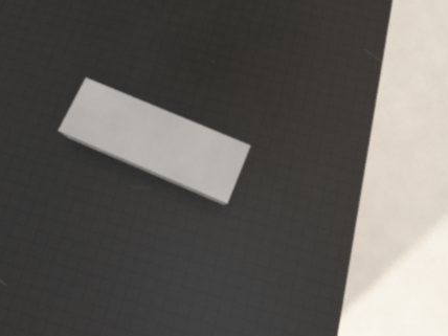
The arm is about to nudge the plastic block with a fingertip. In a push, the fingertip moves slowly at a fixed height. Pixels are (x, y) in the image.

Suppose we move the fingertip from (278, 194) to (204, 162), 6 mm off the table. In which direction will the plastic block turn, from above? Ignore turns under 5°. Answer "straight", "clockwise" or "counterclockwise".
straight
